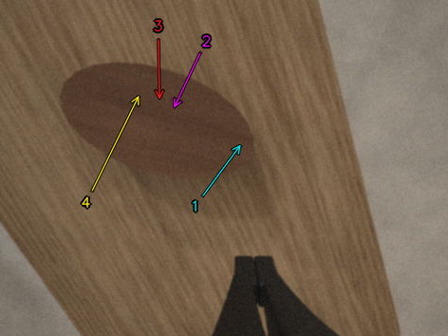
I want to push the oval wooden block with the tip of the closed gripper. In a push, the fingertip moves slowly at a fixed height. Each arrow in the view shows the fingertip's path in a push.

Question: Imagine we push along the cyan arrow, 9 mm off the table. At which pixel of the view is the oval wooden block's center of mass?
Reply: (164, 124)

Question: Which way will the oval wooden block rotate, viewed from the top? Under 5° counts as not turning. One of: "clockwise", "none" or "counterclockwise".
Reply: counterclockwise
